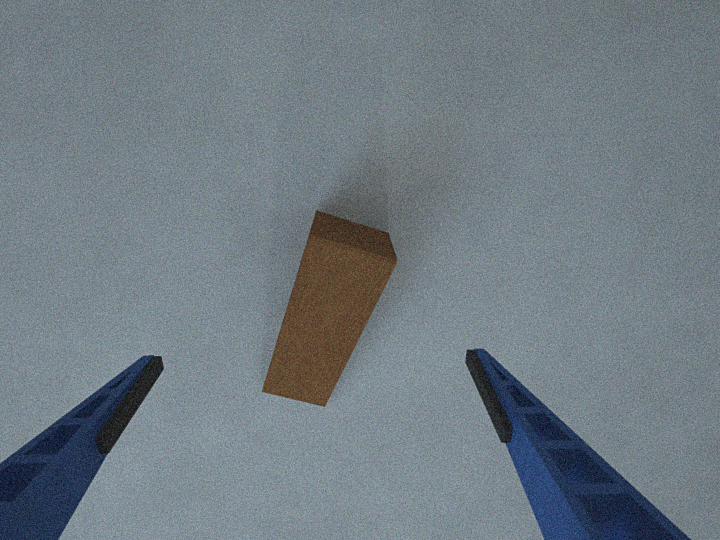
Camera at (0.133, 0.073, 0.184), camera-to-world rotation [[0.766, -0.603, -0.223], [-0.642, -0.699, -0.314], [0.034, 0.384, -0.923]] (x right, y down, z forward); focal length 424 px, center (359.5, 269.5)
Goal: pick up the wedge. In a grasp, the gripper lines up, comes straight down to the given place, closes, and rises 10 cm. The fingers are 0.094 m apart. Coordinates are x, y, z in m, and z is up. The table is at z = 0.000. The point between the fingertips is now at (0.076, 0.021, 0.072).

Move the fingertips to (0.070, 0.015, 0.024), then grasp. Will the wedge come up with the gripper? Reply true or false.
false

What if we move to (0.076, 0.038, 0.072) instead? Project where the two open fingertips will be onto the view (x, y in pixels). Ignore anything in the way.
(116, 324) and (432, 318)

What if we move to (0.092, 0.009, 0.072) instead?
(226, 357) and (526, 351)

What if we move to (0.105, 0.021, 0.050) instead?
(244, 277) and (517, 273)

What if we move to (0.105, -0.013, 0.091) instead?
(298, 420) and (631, 412)
